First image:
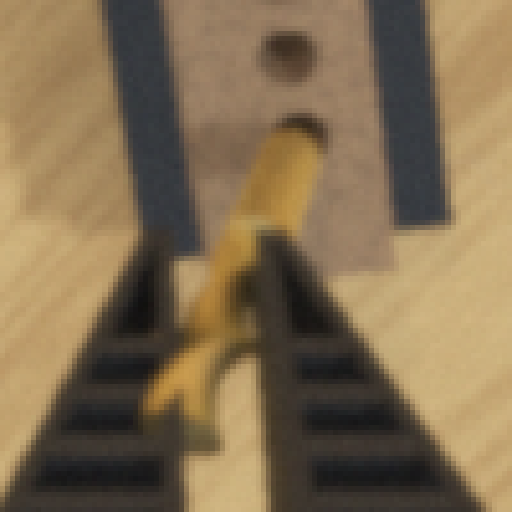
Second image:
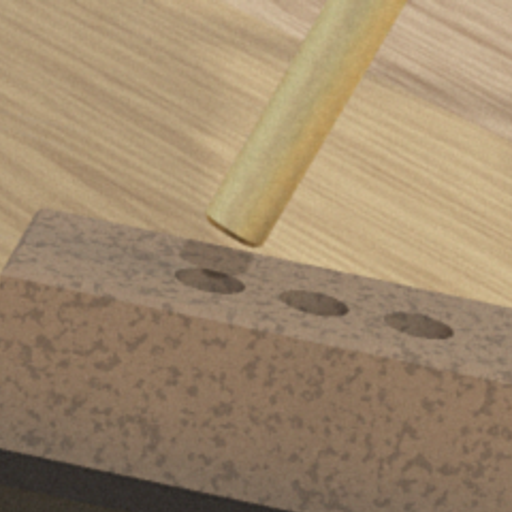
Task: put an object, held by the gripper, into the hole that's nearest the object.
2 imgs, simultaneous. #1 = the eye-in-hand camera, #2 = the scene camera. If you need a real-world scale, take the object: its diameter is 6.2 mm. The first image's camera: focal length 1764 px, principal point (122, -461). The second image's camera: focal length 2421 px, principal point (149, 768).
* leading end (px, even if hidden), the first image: (290, 158)
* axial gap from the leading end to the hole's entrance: 4.3 mm
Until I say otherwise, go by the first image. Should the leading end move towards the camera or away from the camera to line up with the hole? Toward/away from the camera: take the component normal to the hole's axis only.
away
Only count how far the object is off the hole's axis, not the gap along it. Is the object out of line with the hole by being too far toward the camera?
Yes
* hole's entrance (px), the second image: (209, 280)
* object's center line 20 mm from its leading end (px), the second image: (345, 37)
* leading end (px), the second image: (230, 234)
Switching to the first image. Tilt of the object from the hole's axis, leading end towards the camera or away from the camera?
away
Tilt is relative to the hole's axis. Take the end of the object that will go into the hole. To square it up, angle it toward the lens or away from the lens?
Toward the lens
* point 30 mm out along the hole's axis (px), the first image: (331, 341)
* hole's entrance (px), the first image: (299, 139)
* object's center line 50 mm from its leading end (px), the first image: (207, 367)
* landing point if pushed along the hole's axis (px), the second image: (221, 279)
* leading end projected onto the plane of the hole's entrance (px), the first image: (286, 132)
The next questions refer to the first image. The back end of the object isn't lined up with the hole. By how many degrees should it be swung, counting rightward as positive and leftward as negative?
+10°
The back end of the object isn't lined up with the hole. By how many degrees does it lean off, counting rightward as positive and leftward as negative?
-10°
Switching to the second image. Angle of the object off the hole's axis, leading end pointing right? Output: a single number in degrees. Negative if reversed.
-19
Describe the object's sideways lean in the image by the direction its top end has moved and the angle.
Right, 19°
